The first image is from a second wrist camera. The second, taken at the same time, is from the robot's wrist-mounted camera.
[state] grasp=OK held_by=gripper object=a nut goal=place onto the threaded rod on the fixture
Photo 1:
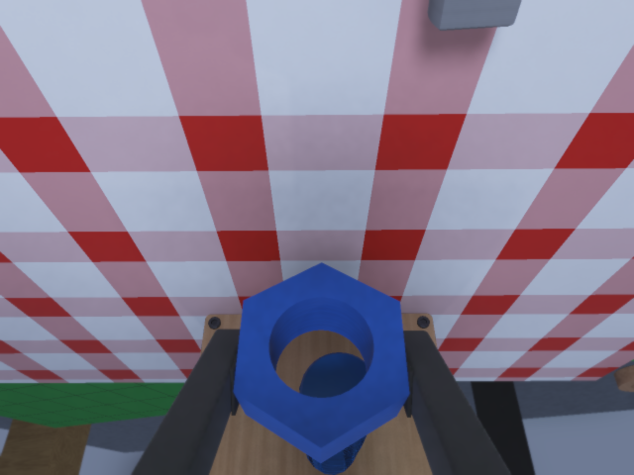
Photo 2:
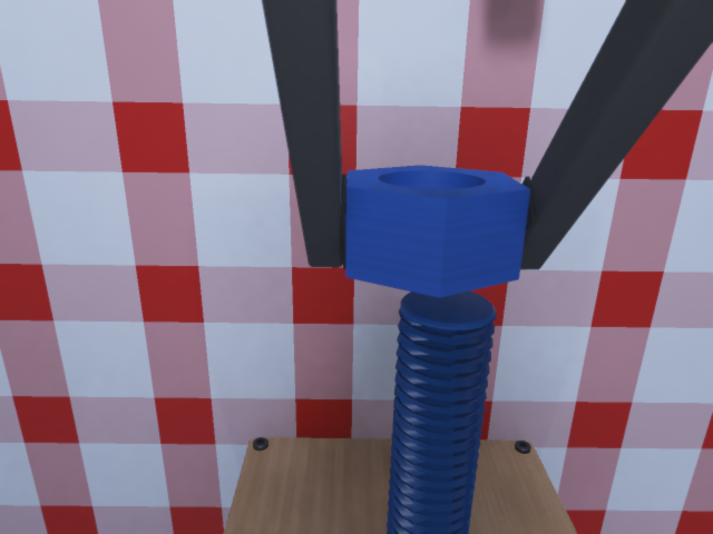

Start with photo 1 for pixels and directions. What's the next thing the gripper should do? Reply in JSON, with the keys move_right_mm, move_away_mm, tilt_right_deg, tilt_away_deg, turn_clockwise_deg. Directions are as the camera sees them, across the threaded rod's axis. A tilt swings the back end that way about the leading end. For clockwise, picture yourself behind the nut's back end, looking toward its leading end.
{"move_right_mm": 5.8, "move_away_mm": -1.7, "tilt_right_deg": 1, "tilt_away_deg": -1, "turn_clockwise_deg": 0}

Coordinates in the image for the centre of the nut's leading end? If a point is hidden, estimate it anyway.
(321, 372)

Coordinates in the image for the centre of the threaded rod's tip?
(340, 391)

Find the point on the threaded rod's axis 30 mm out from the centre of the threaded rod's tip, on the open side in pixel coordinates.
(346, 355)

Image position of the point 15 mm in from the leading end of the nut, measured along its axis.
(321, 352)

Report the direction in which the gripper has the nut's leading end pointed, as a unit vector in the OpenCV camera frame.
[0.01, 0.56, 0.83]

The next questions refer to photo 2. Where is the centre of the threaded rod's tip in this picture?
(447, 303)

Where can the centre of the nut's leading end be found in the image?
(426, 263)

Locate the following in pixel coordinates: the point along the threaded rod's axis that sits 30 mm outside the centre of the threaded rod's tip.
(458, 181)

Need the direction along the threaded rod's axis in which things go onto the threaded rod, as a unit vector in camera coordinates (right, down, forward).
[-0.02, 0.94, 0.35]

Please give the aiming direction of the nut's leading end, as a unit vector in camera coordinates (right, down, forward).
[-0.01, 0.94, 0.33]

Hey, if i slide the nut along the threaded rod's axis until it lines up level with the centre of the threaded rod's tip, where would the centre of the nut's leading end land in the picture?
(423, 299)

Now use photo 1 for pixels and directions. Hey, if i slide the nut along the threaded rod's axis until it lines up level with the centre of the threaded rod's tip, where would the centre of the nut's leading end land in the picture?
(320, 382)
